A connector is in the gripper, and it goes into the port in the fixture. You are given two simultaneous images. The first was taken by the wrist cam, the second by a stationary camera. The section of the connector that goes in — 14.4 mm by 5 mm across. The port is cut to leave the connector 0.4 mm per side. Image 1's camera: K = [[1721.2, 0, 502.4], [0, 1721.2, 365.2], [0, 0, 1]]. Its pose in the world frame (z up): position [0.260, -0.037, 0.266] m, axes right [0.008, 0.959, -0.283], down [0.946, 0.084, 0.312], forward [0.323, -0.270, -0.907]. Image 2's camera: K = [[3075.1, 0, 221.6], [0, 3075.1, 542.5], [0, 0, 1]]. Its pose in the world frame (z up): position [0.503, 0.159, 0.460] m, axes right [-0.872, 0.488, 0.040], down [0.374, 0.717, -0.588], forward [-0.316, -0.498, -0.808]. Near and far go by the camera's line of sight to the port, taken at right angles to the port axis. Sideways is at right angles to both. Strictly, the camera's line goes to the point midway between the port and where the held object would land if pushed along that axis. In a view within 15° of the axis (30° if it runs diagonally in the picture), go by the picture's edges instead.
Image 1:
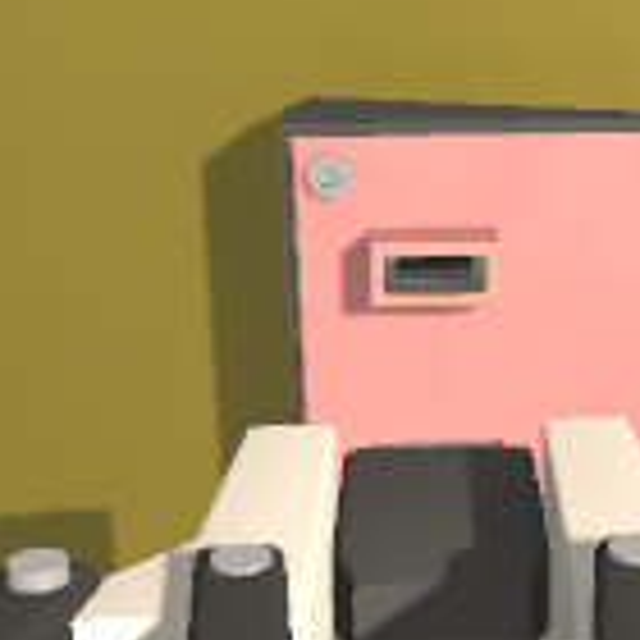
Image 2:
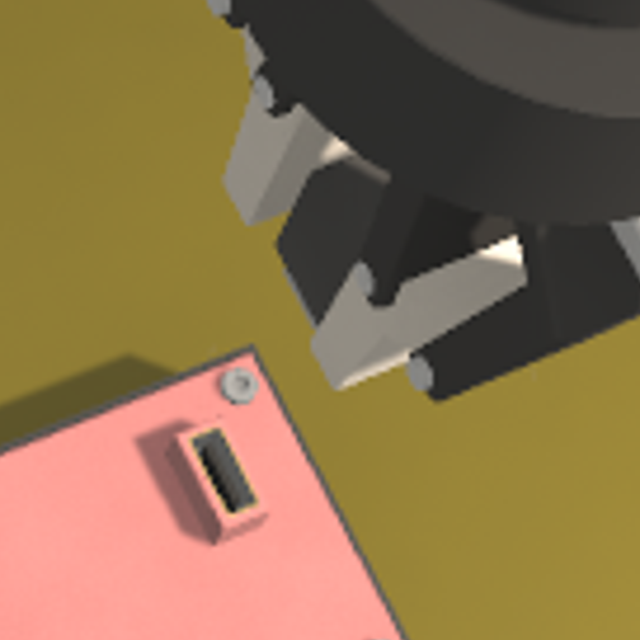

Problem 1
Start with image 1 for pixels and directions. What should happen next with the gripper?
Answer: It's lined up and straight, so guide it straight in.
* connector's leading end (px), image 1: (438, 462)
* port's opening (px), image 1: (435, 275)
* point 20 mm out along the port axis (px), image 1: (435, 315)
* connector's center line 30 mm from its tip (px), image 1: (441, 586)
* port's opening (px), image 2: (223, 471)
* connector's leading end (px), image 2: (317, 305)
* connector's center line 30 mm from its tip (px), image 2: (364, 222)
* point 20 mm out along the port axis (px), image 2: (247, 430)
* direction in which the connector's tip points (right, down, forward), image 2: [-0.20, 0.32, 0.93]
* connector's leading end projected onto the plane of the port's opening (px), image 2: (223, 471)
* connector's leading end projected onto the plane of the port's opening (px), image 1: (435, 276)
